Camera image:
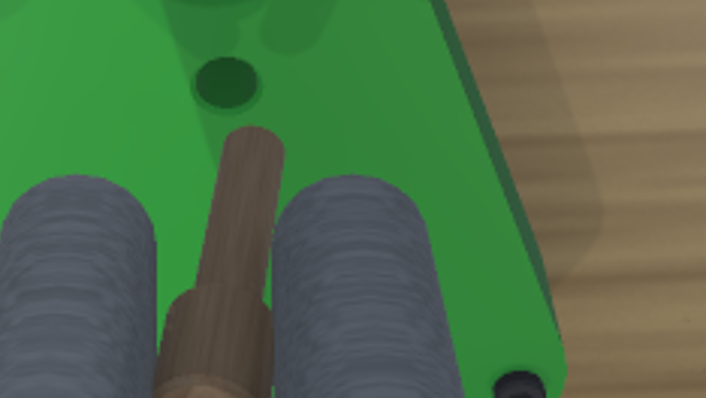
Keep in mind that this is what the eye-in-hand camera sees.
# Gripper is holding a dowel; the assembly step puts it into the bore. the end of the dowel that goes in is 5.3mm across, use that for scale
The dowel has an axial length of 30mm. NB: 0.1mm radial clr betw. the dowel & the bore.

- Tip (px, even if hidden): (254,146)
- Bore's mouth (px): (226,86)
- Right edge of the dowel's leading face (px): (278,147)
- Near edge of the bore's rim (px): (226,60)
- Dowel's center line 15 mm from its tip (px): (232,270)
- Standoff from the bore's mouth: 8 mm
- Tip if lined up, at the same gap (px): (227,146)
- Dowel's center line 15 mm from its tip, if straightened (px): (258,272)
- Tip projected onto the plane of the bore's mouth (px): (252,85)

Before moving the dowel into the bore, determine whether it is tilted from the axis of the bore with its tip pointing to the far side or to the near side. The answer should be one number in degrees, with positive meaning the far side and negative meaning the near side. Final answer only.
+1

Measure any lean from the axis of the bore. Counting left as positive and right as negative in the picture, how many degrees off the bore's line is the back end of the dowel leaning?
8°

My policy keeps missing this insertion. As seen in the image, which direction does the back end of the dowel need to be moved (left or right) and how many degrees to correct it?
Right, 8 degrees

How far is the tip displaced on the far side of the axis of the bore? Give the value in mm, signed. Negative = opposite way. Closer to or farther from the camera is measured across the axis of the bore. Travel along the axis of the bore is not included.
0
